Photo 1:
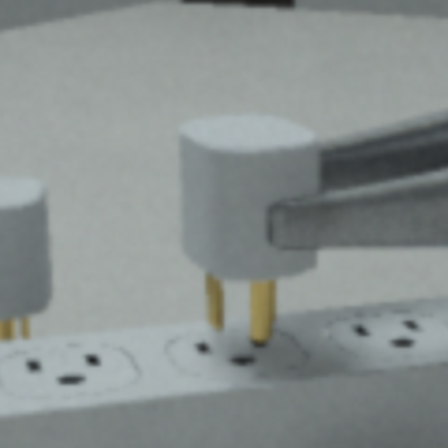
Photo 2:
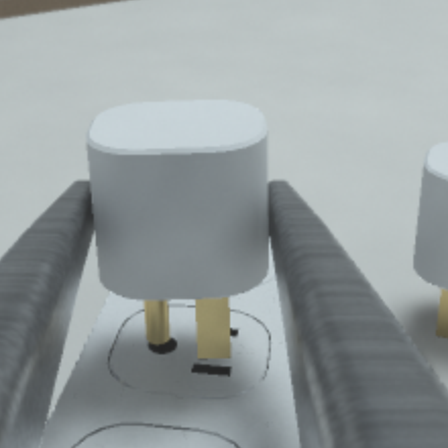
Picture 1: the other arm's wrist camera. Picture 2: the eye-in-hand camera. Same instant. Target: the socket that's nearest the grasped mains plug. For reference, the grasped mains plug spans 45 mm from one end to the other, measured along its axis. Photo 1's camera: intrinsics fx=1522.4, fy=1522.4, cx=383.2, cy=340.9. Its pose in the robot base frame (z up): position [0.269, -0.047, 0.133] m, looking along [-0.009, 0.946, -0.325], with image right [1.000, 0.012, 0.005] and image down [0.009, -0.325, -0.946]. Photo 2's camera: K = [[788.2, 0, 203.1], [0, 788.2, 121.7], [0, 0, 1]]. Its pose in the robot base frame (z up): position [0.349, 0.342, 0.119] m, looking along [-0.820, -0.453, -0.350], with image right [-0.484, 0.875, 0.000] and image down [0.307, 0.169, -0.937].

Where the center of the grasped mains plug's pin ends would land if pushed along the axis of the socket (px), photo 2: (188, 357)
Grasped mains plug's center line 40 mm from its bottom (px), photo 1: (248, 155)
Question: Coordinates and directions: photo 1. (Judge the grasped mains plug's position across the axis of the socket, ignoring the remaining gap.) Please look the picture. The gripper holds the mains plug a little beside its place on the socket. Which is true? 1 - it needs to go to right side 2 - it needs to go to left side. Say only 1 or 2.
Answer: 2
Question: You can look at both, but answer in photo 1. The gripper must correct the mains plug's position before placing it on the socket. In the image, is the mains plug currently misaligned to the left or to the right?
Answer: To the right
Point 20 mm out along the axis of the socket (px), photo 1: (233, 266)
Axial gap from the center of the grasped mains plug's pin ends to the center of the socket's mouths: 4.7 mm
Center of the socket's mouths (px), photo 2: (191, 347)
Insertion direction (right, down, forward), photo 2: [0.00, 0.94, 0.35]
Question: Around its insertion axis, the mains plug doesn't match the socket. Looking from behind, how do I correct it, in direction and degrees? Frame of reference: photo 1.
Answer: Clockwise by 8.7°
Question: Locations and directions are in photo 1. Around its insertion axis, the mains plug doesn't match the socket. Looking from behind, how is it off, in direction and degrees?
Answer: Counter-clockwise by 8.7°
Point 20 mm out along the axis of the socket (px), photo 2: (190, 261)
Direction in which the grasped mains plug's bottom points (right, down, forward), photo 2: [0.04, 0.94, 0.35]
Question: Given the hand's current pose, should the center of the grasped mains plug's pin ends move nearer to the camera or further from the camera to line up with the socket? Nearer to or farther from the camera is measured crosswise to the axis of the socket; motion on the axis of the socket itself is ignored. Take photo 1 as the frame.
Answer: Nearer
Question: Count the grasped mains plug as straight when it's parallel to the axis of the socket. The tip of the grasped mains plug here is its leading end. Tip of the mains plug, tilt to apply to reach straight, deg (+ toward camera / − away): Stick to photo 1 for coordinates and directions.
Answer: 2.0°
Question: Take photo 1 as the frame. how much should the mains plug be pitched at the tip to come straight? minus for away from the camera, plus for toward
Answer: +2.0°
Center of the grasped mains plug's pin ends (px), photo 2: (188, 338)
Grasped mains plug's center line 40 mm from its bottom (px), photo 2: (178, 150)
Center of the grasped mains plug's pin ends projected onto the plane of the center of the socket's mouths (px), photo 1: (250, 350)
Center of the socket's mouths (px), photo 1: (236, 352)
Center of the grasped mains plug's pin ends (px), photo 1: (250, 330)
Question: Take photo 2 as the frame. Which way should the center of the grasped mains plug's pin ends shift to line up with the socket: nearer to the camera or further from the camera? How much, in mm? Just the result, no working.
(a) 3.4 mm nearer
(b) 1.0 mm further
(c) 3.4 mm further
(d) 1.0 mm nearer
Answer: c
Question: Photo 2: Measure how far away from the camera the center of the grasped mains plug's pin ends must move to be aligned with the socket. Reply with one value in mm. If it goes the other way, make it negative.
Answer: 3.4
